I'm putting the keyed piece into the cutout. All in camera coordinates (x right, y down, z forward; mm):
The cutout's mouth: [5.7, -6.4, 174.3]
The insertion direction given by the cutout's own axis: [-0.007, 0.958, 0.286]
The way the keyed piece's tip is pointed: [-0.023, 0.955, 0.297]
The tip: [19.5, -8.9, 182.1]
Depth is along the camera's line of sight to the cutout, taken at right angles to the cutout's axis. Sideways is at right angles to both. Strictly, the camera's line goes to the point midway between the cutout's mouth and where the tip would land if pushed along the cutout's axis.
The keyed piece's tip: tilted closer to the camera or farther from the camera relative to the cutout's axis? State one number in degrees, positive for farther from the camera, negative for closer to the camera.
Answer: 1
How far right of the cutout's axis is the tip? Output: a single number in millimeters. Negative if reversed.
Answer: 13.2
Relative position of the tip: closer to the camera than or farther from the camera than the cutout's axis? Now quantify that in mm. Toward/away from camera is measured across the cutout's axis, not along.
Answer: 9.2 mm farther
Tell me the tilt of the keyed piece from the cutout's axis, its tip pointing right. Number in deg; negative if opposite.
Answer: -1
